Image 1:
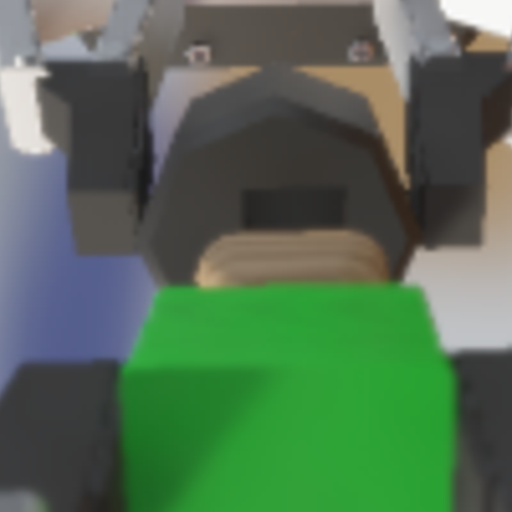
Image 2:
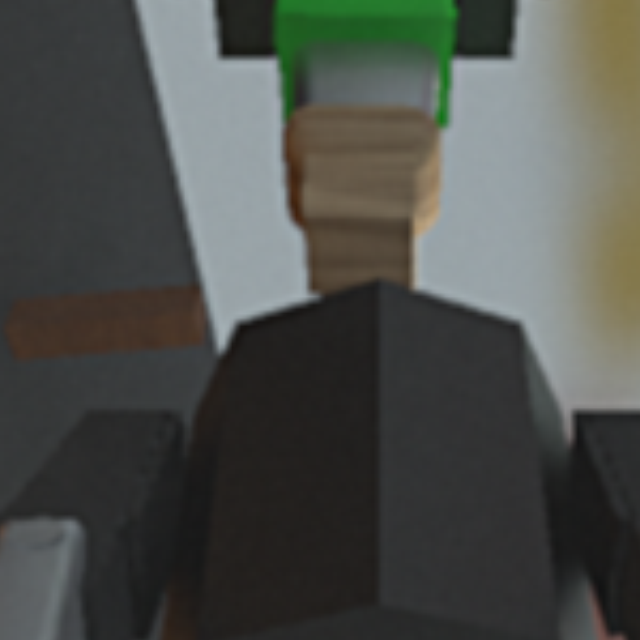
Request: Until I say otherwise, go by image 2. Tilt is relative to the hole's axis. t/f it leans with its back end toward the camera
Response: true
